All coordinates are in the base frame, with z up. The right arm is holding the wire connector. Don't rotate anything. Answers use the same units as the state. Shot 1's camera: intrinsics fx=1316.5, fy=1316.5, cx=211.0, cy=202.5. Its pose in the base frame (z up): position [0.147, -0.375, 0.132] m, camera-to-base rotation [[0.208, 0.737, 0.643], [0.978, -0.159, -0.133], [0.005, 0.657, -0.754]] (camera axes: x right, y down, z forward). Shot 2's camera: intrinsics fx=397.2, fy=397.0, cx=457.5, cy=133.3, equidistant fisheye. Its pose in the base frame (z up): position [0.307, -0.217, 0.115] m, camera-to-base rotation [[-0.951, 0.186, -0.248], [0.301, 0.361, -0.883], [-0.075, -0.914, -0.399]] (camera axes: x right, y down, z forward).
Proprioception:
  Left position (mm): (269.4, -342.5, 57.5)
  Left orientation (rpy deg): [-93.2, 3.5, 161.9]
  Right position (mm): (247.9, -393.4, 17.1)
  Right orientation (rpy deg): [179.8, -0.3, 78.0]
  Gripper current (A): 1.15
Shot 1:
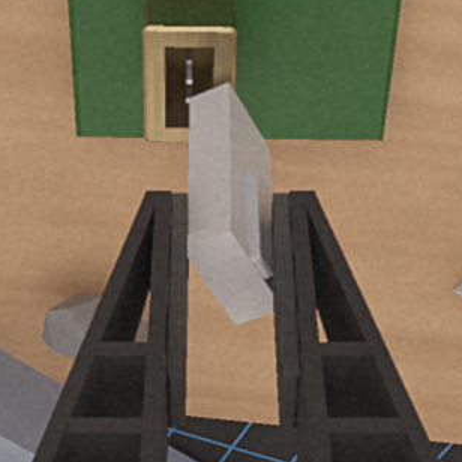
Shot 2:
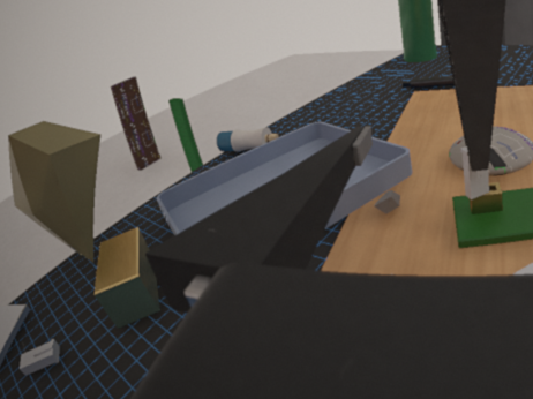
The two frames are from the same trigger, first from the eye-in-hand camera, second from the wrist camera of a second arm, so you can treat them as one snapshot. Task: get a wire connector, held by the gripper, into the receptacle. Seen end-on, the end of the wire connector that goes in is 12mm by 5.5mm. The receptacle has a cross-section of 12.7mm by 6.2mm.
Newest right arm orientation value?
[179.8, -0.3, 78.0]

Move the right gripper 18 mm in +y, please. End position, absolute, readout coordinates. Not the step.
(247.9, -375.4, 17.1)
